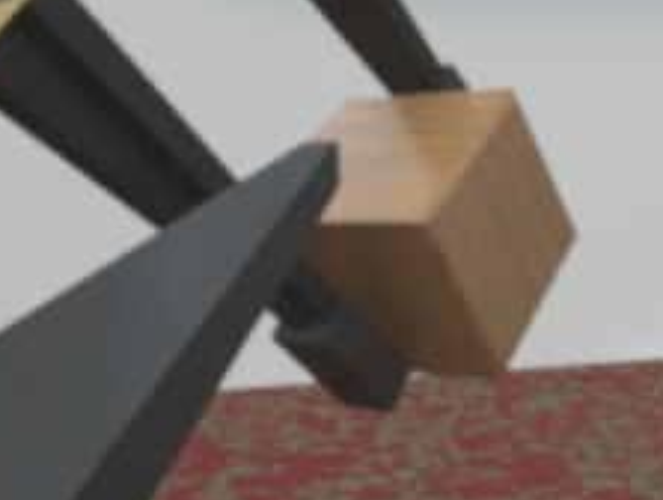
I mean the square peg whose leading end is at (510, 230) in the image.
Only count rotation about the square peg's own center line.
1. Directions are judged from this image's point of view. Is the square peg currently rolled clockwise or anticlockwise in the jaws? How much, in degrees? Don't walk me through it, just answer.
13° clockwise
